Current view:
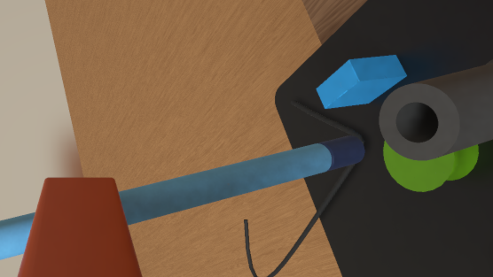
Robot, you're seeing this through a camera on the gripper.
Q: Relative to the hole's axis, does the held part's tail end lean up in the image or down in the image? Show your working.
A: Leading end at (353, 149)
50 mm back along its center line: (214, 185)
If it were straight, that would be at (214, 190)
The difference has a component of 5.5 px up in the image
At about 3.79 px/mm, that's 5.5 / 3.79 = 1.5 mm
Its tail end leans asin(1.5 / 50) = 2° that way, so its leading end points down in the image
So: Up

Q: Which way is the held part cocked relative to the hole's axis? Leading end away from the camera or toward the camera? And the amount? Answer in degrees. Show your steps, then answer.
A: Leading end at (353, 149)
50 mm back along its center line: (214, 185)
If it were straight, that would be at (214, 190)
The difference has a component of 1.2 px toward the camera
At about 2.14 px/mm, that's 1.2 / 2.14 = 0.6 mm
Its tail end leans asin(0.6 / 50) = 1° that way, so its leading end points away from the camera
So: 1° away

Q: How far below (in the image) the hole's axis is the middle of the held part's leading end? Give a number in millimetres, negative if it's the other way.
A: 2.2

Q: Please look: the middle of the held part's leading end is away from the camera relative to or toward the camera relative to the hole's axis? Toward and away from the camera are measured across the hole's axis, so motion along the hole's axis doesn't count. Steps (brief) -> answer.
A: Leading end at (353, 149), hole at (416, 122)
Gap along the axis ≈ 11.7 mm
Pushed straight in, it lands at (382, 140)
Its miss has a component of 38.3 px away from the camera
Scale that way ≈ 3.28 px/mm
Offset = 38.3 / 3.28 = 11.7 mm
So: Away
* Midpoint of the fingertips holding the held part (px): (79, 201)
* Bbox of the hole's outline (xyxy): [396, 102, 438, 142]
